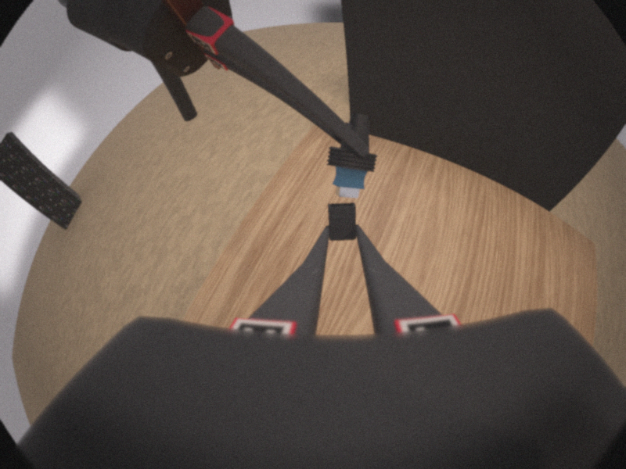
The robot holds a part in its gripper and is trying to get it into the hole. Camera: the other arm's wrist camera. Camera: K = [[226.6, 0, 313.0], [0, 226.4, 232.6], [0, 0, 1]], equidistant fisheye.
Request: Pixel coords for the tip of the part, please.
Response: [346, 196]
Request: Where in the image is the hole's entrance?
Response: [341, 205]
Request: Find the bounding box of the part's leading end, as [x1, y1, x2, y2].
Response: [335, 194, 357, 198]
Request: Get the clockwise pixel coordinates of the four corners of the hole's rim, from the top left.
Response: [330, 204], [352, 203], [353, 206], [329, 207]
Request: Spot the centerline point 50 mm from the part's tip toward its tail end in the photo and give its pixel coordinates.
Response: [359, 122]
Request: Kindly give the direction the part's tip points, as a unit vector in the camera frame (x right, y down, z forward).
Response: [-0.14, 0.92, 0.38]
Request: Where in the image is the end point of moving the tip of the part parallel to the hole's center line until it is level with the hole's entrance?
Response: [346, 201]
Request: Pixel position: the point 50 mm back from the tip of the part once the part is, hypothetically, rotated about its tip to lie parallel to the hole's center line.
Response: [342, 120]
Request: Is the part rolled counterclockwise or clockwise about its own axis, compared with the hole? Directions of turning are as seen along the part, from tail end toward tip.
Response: Counterclockwise
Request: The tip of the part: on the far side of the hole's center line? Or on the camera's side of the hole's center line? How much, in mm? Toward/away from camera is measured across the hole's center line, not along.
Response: Far side, 7.9 mm
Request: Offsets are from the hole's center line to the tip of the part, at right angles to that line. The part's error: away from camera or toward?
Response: Away from the camera.
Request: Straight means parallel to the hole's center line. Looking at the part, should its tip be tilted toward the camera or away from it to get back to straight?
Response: away
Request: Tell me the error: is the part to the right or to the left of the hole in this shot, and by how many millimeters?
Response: To the right, 3.5 millimeters
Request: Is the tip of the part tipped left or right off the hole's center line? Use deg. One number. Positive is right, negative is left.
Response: -11.9
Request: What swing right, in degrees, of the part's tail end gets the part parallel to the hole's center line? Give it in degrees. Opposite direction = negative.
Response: -11.9
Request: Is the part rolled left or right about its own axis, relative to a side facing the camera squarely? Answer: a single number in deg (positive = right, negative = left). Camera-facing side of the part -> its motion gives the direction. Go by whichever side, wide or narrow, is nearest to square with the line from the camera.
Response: 29.9
